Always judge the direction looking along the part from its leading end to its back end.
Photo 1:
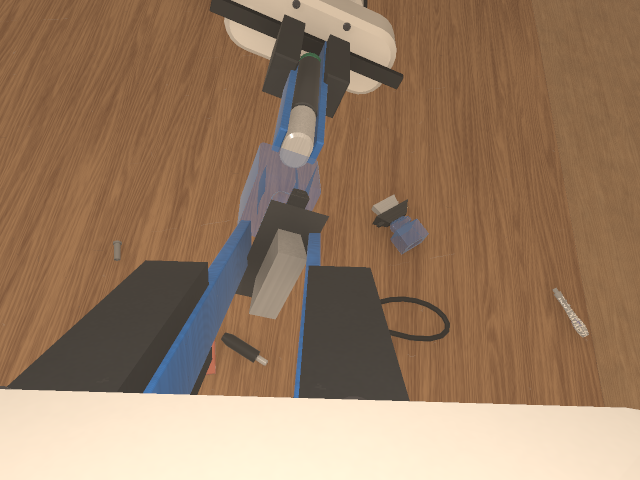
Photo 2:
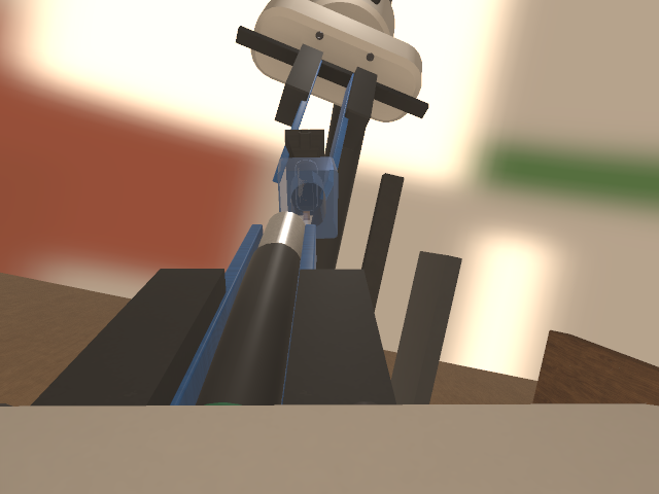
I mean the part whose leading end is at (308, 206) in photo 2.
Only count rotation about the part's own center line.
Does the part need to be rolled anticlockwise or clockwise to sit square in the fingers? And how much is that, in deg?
Clockwise, 21 degrees
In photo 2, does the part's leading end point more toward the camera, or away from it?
Toward
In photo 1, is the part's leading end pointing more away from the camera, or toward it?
Away
